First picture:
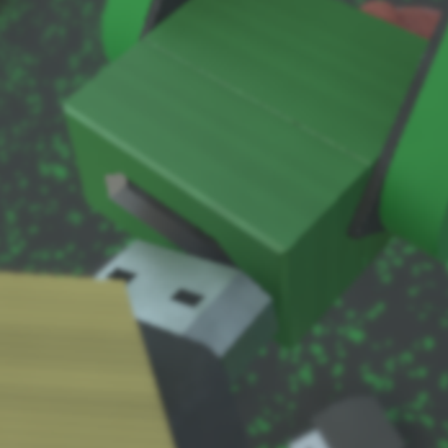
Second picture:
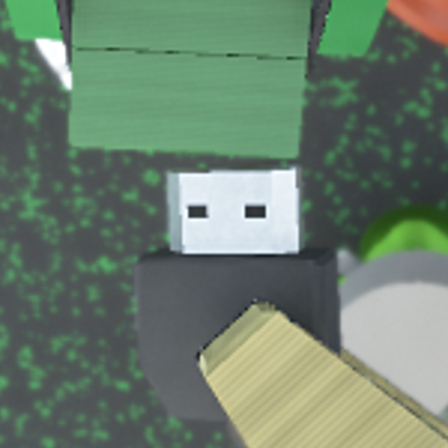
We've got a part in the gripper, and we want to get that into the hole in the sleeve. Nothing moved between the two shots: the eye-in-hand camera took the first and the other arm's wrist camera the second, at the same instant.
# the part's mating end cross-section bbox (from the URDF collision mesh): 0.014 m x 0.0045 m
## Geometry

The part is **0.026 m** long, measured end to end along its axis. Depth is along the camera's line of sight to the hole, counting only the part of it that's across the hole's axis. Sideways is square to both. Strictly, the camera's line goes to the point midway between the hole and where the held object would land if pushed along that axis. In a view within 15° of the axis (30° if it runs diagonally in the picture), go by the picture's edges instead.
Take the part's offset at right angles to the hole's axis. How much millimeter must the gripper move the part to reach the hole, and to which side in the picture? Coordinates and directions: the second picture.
5.2 mm to the left
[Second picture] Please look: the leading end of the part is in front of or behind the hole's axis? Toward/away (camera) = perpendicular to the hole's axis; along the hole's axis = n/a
In front
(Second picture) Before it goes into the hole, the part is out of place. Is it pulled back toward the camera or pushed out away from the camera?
Pulled back
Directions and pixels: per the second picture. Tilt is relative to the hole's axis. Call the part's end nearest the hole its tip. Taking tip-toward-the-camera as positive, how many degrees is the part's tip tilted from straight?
-11 degrees
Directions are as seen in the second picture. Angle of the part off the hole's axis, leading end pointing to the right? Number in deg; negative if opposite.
-6
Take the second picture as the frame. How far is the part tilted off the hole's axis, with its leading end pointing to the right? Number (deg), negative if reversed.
-6
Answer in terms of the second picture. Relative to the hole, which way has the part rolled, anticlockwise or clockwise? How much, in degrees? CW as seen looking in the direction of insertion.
18 degrees anticlockwise
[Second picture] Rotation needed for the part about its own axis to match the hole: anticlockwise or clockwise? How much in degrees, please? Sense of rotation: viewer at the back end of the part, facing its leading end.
18 degrees clockwise
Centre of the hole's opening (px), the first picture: (169, 224)
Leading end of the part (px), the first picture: (194, 276)
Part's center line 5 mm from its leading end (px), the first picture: (154, 317)
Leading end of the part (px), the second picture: (230, 167)
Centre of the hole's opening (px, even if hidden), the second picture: (183, 137)
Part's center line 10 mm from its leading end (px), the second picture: (234, 262)
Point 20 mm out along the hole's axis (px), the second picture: (172, 314)
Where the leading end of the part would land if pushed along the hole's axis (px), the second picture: (232, 142)
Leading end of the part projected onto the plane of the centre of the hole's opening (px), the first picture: (218, 253)
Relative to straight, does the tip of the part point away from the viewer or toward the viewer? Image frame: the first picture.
away
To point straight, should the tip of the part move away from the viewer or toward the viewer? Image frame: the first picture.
toward
